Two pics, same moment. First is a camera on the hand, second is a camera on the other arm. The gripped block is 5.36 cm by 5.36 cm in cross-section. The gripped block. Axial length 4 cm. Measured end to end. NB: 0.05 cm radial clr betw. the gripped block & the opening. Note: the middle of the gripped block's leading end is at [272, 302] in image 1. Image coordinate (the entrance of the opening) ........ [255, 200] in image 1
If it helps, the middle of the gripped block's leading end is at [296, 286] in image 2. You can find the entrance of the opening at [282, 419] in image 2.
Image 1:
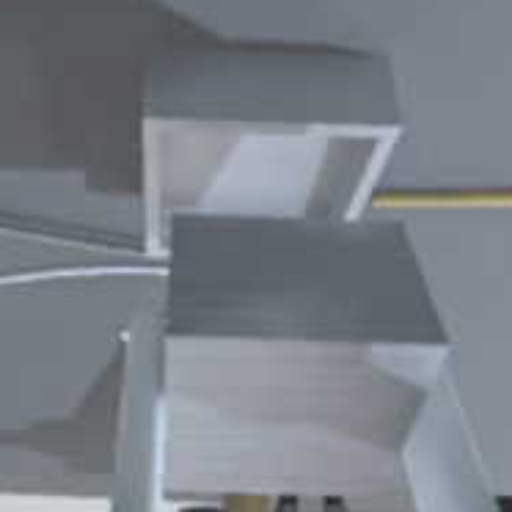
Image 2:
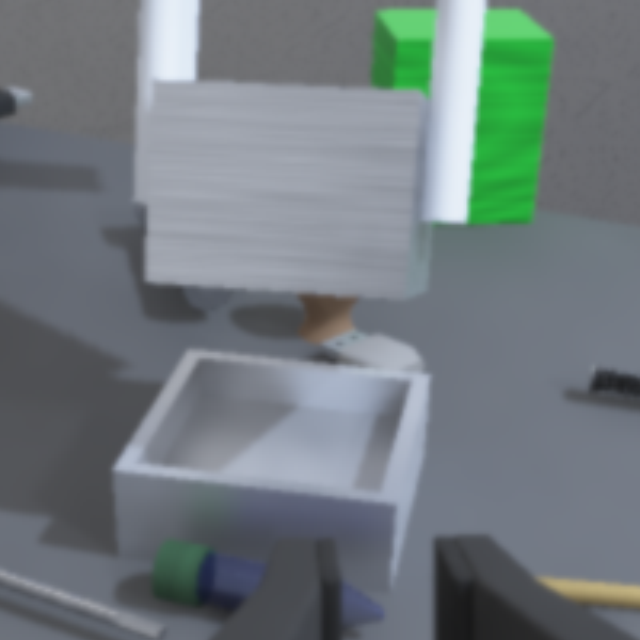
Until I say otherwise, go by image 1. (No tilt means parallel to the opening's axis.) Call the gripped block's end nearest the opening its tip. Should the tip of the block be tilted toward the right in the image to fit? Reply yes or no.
yes
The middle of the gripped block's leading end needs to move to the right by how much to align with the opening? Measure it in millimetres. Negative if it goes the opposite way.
-3
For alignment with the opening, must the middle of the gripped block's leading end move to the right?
No
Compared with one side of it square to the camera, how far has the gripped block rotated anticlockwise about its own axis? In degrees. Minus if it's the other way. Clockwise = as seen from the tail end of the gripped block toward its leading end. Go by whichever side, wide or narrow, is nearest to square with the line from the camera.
-13
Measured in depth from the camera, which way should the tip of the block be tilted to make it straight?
Toward the camera
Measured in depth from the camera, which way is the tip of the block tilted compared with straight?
Away from the camera
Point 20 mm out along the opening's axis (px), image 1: [259, 261]
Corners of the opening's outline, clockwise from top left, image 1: [159, 130], [380, 137], [328, 253], [159, 249]
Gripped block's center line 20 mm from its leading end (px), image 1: [279, 359]
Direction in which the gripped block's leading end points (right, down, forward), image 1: [0.00, -0.69, 0.72]
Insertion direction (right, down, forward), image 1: [-0.01, -0.90, 0.43]
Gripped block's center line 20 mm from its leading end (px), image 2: [301, 193]
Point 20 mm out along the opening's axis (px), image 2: [283, 341]
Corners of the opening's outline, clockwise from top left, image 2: [199, 357], [412, 380], [380, 492], [135, 463]
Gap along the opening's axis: 33 mm
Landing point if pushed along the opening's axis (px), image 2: [293, 418]
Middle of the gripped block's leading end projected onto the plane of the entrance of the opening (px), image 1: [265, 198]
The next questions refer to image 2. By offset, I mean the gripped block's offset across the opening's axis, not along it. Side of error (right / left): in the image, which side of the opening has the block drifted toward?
Right
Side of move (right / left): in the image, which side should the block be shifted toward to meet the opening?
Left
